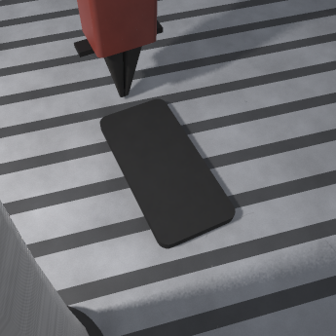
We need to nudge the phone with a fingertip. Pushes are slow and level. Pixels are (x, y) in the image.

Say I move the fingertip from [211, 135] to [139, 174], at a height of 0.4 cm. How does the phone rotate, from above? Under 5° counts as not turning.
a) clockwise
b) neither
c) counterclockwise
c
